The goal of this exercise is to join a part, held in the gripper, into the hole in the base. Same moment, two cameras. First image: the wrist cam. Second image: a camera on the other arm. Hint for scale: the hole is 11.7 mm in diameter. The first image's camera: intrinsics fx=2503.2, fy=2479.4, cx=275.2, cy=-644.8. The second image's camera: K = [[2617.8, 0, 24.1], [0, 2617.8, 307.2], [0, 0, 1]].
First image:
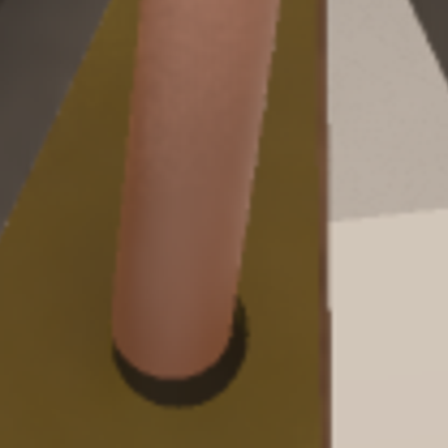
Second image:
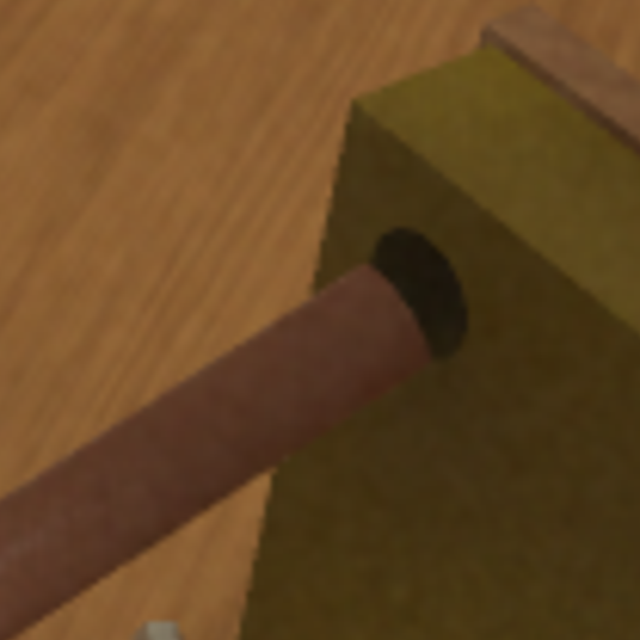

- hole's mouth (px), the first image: x=179, y=334
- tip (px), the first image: x=171, y=322
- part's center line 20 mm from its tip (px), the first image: x=187, y=183
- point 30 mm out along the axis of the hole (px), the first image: x=168, y=265
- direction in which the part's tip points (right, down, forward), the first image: [-0.09, 0.78, 0.61]
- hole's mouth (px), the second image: x=417, y=294
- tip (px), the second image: x=393, y=315
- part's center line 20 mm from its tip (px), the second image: x=193, y=446
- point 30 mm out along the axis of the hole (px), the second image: x=131, y=422
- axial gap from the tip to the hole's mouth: 0.0032 m
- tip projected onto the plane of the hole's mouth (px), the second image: x=421, y=302
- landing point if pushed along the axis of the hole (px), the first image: x=172, y=328
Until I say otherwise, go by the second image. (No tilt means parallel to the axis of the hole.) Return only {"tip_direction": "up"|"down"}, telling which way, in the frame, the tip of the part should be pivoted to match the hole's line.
{"tip_direction": "down"}
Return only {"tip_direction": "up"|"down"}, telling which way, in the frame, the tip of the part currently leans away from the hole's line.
{"tip_direction": "up"}
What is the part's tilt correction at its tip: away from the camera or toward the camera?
The tip needs 20° away from the camera.
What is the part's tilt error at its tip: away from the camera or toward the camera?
The tip is off by 20° toward the camera.
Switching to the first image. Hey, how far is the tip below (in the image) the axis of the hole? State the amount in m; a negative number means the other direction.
-0.0004
